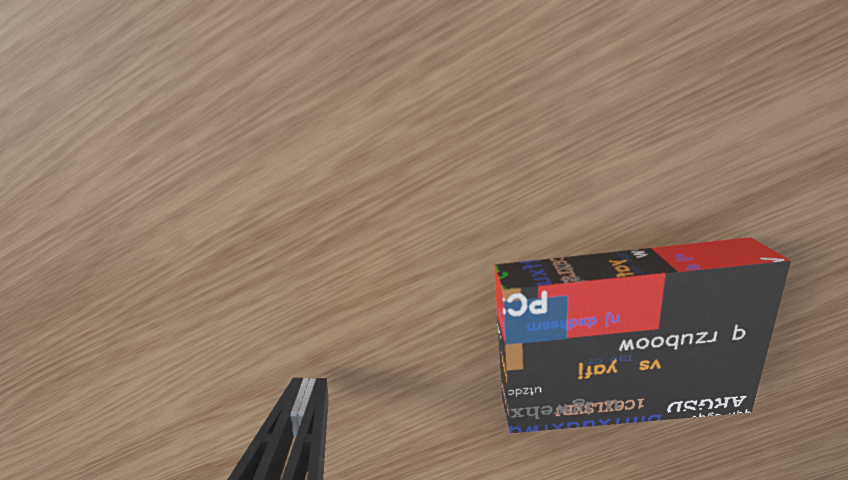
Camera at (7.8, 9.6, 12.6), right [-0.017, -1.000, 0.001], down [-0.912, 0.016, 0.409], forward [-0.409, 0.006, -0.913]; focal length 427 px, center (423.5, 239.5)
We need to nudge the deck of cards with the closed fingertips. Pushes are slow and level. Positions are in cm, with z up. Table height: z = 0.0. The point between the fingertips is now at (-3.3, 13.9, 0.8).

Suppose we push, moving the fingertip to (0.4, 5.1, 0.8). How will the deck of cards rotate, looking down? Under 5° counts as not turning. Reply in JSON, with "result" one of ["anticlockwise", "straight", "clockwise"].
{"result": "clockwise"}

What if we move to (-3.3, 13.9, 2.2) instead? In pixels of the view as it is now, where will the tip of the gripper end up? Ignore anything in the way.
(300, 419)
